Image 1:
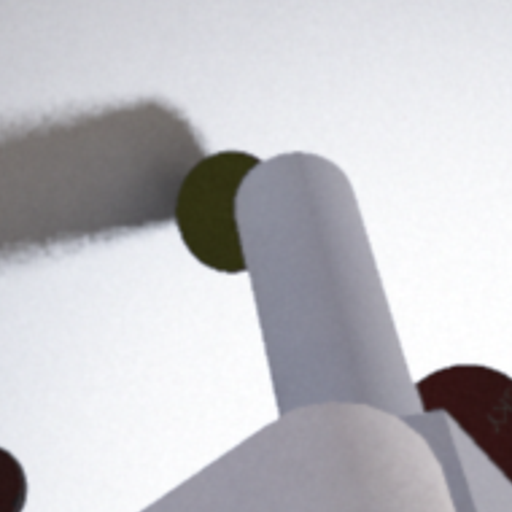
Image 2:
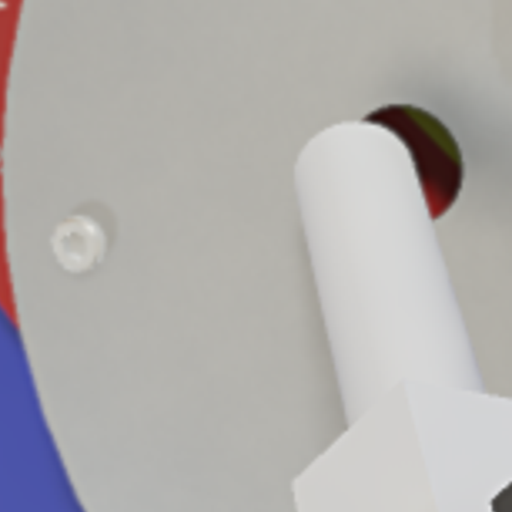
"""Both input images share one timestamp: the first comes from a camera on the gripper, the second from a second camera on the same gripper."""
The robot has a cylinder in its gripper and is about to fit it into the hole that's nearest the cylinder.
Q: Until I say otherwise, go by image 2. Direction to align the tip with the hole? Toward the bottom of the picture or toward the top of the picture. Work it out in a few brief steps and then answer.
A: Tip at (353,176), hole at (404,164)
Gap along the axis ≈ 10.4 mm
Pushed straight in, it lands at (392,151)
Its miss has a component of 12.4 px toward the top of the picture
Scale that way ≈ 11.79 px/mm
Offset = 12.4 / 11.79 = 1.1 mm
Answer: down
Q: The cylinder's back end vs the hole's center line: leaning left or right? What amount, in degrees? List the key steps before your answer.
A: Tip at (353,176)
30 mm back along its center line: (412,392)
If it were straight, that would be at (218,266)
The difference has a component of 176.5 px right
At about 13.84 px/mm, that's 176.5 / 13.84 = 12.8 mm
Its back end leans asin(12.8 / 30) = 25° that way, so its tip points left
Answer: right, 25 degrees
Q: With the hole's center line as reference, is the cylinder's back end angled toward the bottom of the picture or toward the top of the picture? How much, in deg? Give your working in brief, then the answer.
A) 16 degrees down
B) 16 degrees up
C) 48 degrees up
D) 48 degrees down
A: Tip at (353,176)
30 mm back along its center line: (412,392)
If it were straight, that would be at (218,266)
The difference has a component of 118.0 px toward the bottom of the picture
At about 14.47 px/mm, that's 118.0 / 14.47 = 8.2 mm
Its back end leans asin(8.2 / 30) = 16° that way, so its tip points toward the top of the picture
Answer: A
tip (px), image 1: (295,206)
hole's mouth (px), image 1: (232,211)
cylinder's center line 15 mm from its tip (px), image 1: (321,305)
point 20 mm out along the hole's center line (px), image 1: (337,228)
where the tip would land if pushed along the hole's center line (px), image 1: (243,198)
